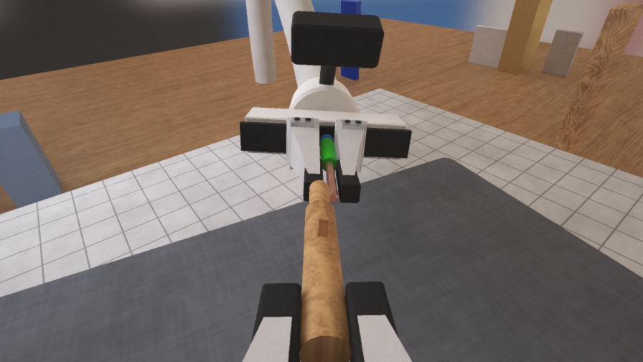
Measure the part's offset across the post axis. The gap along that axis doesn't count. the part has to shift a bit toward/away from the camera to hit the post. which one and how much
away, 7.5 mm
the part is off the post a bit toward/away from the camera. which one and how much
toward, 7.5 mm
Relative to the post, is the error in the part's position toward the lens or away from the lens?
Toward the lens
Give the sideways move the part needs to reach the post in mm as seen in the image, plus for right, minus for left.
+6.6 mm
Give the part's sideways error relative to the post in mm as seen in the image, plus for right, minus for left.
-6.6 mm
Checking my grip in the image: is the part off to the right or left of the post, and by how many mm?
Left, 6.6 mm
